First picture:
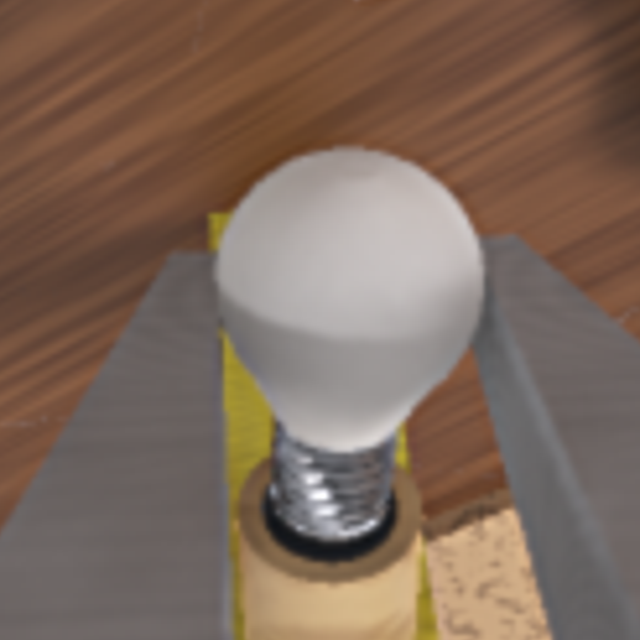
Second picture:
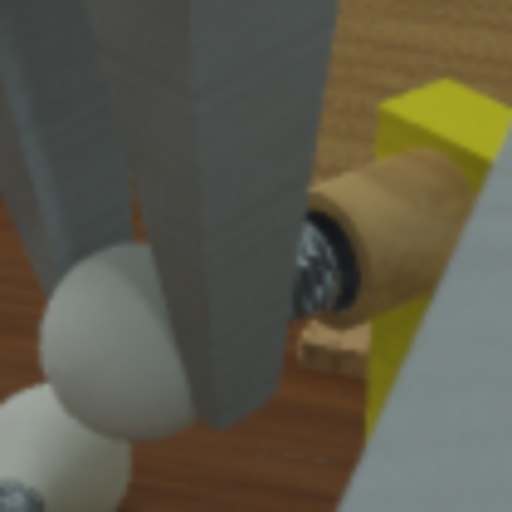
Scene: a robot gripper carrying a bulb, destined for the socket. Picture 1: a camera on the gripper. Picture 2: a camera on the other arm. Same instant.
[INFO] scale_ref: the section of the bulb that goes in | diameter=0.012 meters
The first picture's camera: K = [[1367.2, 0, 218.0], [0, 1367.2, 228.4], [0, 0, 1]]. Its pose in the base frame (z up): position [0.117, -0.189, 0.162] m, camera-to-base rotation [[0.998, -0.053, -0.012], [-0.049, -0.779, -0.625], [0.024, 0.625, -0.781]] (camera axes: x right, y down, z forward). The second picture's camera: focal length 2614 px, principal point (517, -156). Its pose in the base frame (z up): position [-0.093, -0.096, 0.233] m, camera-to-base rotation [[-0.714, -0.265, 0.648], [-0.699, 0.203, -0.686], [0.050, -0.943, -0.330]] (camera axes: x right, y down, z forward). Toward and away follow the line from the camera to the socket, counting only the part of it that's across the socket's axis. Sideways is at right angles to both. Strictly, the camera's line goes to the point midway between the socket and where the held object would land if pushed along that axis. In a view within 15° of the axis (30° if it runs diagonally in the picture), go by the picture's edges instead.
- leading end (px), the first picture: (329, 496)
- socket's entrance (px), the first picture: (329, 507)
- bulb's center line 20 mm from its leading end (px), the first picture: (343, 337)
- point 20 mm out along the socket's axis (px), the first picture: (329, 362)
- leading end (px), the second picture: (312, 264)
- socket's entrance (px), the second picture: (324, 261)
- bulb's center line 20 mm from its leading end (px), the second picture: (181, 322)
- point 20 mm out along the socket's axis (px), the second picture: (200, 312)
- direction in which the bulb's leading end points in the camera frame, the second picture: [0.75, -0.25, 0.61]
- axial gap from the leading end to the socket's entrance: 2 mm
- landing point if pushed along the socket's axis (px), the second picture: (324, 259)
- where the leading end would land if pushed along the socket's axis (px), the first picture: (329, 509)
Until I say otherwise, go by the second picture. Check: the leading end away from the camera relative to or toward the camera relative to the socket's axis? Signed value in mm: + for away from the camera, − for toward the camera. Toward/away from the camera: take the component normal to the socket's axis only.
0
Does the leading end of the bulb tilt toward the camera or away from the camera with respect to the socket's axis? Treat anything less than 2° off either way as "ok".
toward
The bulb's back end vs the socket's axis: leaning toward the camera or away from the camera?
away
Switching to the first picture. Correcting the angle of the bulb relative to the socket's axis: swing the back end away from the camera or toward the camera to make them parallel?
toward
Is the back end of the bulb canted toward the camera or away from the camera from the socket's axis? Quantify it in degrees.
5° away
